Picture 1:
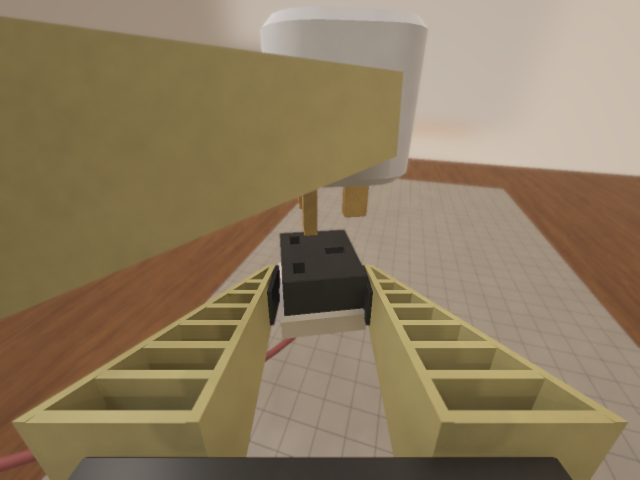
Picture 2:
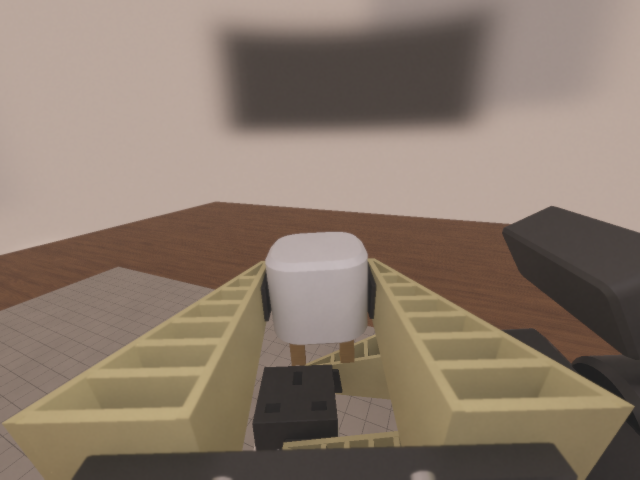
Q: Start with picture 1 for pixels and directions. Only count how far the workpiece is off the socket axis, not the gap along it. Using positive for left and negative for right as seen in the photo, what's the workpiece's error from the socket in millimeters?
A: -5.3 mm

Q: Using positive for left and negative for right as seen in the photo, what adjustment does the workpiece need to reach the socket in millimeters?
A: +5.3 mm

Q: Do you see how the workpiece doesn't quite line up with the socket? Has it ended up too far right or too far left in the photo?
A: It's ended up too far right.

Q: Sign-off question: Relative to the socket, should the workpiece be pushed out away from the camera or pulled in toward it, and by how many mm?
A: Out away from the camera, 12.8 mm

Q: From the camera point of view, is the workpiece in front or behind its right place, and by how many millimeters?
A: In front, 12.8 mm

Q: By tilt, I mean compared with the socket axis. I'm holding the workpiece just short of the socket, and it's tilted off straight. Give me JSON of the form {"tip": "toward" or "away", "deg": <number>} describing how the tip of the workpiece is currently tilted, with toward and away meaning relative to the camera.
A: {"tip": "toward", "deg": 2}
